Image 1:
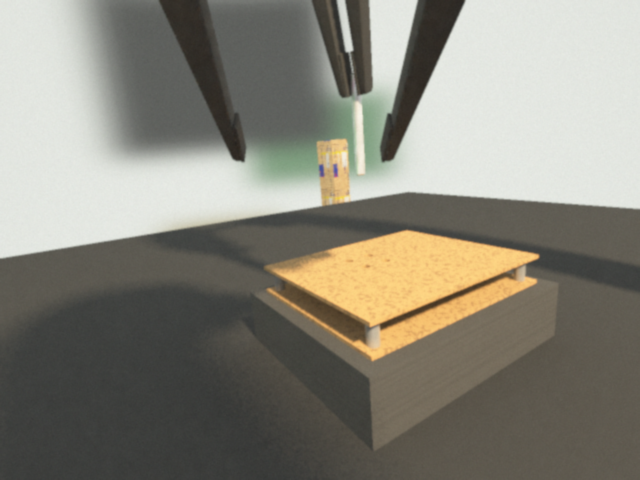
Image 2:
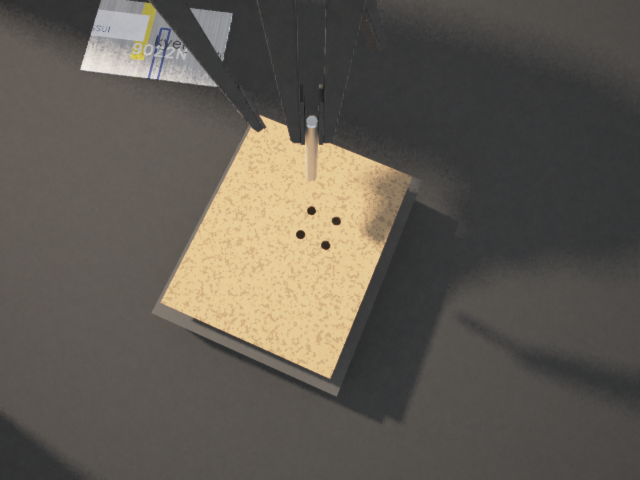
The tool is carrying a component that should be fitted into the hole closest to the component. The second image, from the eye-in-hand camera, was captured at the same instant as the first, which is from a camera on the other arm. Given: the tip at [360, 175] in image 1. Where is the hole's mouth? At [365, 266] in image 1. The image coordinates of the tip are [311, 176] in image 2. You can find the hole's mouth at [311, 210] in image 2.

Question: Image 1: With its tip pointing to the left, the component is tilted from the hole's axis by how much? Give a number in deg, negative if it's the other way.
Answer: 0
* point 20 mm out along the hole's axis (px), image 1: [363, 225]
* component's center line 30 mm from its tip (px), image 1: [356, 104]
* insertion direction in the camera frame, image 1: [0.08, 0.97, 0.24]
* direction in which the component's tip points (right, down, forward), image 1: [0.08, 0.97, 0.23]
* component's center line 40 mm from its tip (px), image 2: [311, 125]
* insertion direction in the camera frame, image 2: [-0.02, 0.24, 0.97]
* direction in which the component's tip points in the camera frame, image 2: [-0.02, 0.24, 0.97]
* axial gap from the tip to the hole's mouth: 43.3 mm
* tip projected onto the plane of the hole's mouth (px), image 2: [311, 210]
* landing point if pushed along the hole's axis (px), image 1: [365, 266]
